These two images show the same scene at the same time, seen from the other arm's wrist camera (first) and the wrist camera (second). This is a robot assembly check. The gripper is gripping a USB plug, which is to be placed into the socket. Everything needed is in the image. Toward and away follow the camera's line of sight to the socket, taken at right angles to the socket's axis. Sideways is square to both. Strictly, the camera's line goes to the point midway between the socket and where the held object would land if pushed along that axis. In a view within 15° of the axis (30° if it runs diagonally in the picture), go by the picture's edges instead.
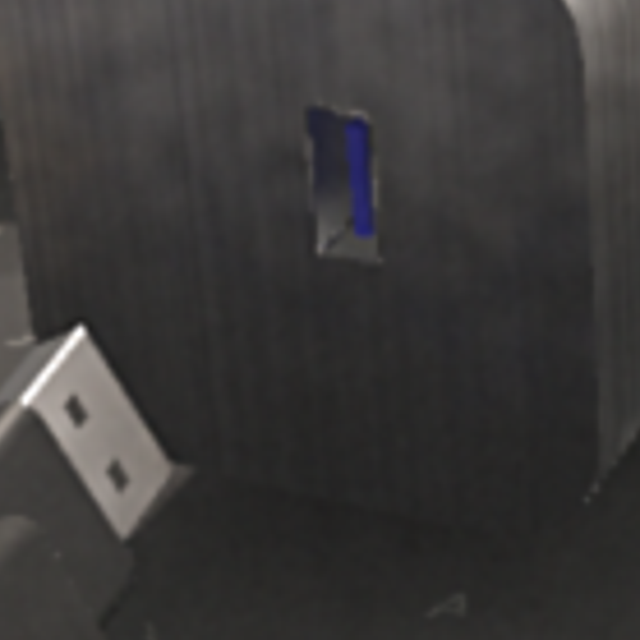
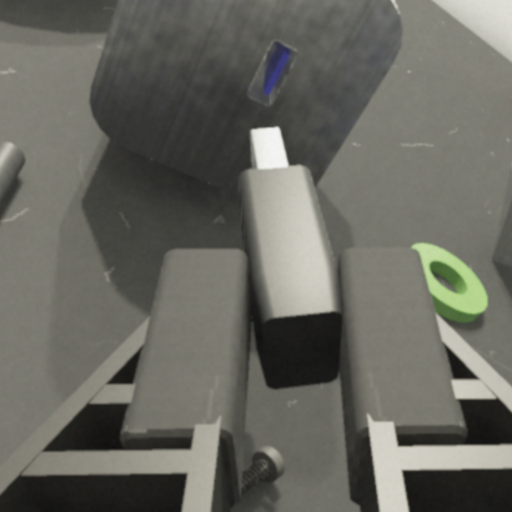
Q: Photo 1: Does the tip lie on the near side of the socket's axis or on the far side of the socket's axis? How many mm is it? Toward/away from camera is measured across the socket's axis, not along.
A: far side, 0.2 mm

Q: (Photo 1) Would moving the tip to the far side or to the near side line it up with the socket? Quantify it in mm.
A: near side, 0.2 mm

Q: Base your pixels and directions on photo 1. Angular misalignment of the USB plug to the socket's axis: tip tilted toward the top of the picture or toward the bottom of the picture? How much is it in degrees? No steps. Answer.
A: up, 6°

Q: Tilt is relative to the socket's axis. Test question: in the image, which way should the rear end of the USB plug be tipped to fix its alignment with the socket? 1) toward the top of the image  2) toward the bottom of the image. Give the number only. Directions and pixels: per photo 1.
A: 1

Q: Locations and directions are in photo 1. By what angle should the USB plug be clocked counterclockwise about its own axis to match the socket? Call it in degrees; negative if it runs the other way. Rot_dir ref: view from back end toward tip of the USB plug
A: -27

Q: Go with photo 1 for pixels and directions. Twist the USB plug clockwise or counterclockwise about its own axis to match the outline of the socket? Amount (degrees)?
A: clockwise, 27°

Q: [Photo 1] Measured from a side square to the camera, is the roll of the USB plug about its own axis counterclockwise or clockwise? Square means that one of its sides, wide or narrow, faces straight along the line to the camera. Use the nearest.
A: clockwise

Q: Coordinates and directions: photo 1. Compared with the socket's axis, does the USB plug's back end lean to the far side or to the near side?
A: near side

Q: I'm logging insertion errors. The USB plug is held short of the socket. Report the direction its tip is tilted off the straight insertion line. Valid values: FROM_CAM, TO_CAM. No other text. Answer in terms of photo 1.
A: FROM_CAM

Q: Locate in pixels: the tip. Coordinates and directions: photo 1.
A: (104, 409)

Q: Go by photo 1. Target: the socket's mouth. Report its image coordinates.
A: (343, 185)

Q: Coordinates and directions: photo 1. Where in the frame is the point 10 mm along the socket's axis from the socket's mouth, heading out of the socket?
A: (282, 243)

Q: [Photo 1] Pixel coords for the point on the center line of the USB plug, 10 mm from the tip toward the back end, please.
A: (44, 488)

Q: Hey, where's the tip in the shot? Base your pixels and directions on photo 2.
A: (266, 161)

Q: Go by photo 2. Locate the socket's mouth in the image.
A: (272, 74)

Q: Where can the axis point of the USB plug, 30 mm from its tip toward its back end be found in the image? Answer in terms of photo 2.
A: (292, 296)

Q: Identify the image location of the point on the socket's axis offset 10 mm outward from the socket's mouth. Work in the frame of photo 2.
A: (271, 95)

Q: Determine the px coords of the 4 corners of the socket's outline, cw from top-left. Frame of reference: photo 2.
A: (274, 39), (297, 52), (270, 105), (247, 94)

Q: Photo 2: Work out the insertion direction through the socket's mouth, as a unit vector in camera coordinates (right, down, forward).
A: [-0.02, -0.65, 0.76]

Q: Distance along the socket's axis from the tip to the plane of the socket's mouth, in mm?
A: 35.0 mm

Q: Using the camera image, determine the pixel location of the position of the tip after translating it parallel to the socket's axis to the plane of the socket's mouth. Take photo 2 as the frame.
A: (270, 73)

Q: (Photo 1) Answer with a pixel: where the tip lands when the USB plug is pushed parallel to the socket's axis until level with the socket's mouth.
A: (339, 184)
